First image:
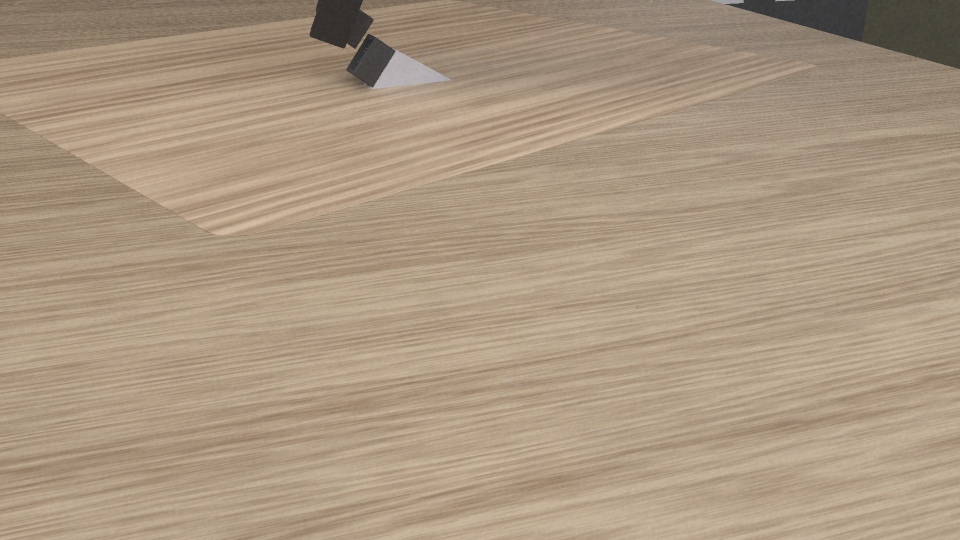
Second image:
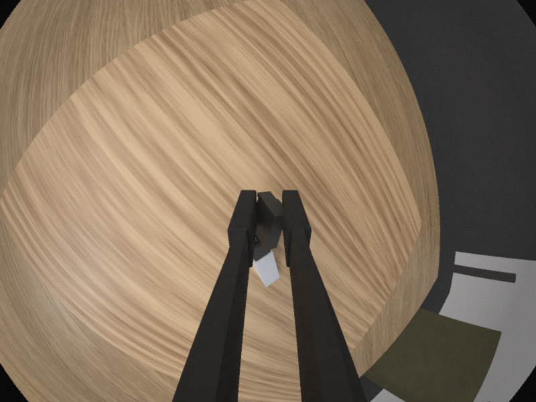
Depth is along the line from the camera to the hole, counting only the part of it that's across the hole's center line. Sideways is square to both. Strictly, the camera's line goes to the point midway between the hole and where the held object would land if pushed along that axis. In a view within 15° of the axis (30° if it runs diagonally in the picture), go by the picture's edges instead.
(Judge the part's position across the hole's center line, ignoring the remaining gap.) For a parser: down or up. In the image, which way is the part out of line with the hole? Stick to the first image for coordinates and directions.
up

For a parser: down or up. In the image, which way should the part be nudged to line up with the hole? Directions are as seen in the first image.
down

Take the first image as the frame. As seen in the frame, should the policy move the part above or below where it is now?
Below

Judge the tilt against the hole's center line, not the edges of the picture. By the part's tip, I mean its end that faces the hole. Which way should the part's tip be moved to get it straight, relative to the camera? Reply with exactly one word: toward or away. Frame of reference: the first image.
away

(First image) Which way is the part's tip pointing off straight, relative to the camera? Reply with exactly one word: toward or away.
toward

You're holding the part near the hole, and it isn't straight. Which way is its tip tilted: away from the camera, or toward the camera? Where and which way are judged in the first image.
toward
